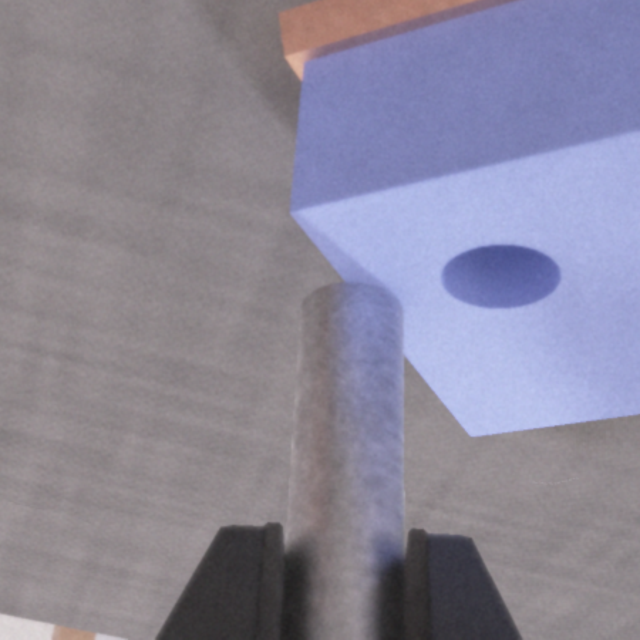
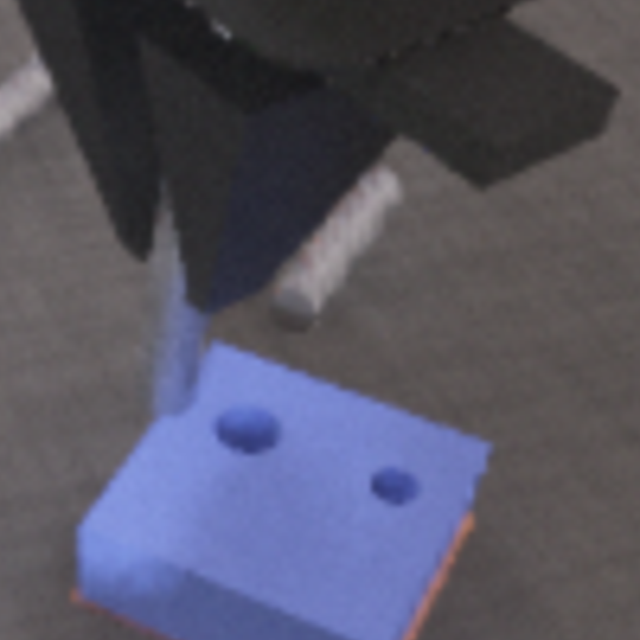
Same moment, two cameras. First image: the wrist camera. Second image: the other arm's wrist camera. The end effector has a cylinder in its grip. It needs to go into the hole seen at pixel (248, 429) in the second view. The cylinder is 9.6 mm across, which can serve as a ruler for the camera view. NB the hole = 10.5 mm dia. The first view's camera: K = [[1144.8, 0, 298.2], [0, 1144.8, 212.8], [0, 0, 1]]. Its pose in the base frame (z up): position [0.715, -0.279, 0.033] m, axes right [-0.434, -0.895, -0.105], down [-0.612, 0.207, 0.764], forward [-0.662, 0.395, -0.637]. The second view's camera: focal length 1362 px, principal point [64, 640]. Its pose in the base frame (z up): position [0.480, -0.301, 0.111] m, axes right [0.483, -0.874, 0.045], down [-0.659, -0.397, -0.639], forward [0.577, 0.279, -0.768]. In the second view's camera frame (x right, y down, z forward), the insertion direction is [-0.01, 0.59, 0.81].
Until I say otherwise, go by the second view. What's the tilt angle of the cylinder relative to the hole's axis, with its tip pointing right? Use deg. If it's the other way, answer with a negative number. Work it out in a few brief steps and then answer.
Tip at [163, 396]
20 mm back along its center line: [179, 294]
If it were straight, that would be at [173, 295]
The difference has a component of 6.3 px right
At about 6.89 px/mm, that's 6.3 / 6.89 = 0.9 mm
Its back end leans asin(0.9 / 20) = 3° that way, so its tip points left
Answer: -3
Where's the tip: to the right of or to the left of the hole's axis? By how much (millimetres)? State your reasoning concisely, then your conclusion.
Tip at [163, 396], hole at [248, 429]
Gap along the axis ≈ 0.4 mm
Pushed straight in, it lands at [163, 397]
Its miss has a component of 87.9 px left
Scale that way ≈ 6.44 px/mm
Offset = 87.9 / 6.44 = 13.6 mm
Answer: 13.6 mm left
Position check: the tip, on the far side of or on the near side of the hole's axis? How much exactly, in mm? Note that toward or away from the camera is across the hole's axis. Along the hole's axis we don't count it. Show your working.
The second view: tip at [163, 396], hole at [248, 429]
The first view: tip at [351, 311], hole at [500, 277]
Let g be the gap along the axis, d the offset away from the second view's camera, and s the offset to the right in the second view
s ≈ -13.6 mm
In the second view it looks 3.2 mm out along the axis: 0.71 g + 0.7 d + 0.03 s = 3.2
In the first view it looks 2.8 mm out along the axis: 0.84 g - 0.43 d - 0.33 s = 2.8
Solving: g = 0.4 mm, d = 4.7 mm
Answer: 4.7 mm to the far side
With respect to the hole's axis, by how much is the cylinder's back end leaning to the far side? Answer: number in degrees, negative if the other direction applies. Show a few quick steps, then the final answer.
If it were straight, the cylinder would be seen about 46° from end-on
It's seen about 47° from end-on
Its back end leans 47 - 46 = 1° to the far side, so its tip points to the near side
Answer: +1
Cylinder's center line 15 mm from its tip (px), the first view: [347, 459]
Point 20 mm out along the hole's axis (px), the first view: [508, 494]
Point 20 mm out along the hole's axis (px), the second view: [264, 329]
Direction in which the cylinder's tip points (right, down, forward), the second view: [-0.06, 0.60, 0.80]
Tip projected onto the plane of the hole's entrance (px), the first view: [352, 308]
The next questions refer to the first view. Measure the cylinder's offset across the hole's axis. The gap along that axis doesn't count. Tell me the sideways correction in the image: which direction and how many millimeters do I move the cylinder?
Right, 13.3 mm
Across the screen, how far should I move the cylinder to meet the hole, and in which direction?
13.3 mm to the right
